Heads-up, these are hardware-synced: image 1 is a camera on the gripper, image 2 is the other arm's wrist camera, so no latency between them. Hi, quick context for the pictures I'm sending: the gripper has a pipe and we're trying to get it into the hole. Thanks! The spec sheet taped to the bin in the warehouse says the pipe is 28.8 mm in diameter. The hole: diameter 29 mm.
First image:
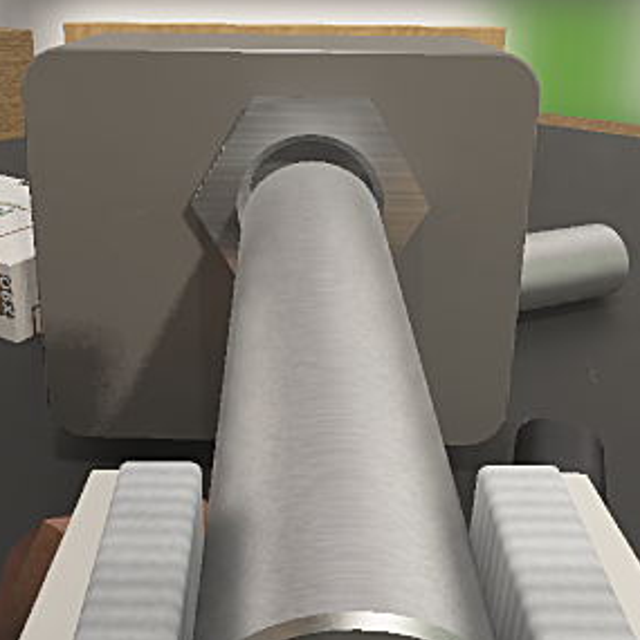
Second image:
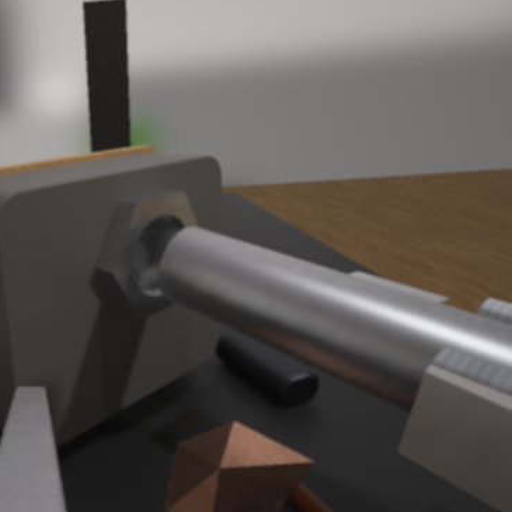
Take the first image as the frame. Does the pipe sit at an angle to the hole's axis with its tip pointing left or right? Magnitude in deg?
1° left
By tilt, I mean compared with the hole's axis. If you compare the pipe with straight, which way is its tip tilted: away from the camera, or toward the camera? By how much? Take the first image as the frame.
Toward the camera, 7 degrees
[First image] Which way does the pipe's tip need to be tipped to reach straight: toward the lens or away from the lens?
Away from the lens, by 7°.
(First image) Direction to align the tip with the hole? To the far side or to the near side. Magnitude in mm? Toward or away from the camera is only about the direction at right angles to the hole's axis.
1.1 mm to the near side
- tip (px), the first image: (310, 225)
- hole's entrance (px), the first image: (310, 206)
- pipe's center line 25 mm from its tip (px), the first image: (315, 286)
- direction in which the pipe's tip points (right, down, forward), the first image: [0.00, -0.39, 0.92]
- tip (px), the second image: (183, 263)
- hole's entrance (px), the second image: (162, 255)
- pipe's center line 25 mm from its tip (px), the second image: (243, 287)
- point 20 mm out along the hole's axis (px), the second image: (205, 266)
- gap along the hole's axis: 10.3 mm
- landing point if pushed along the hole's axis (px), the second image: (162, 258)
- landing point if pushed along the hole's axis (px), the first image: (310, 210)
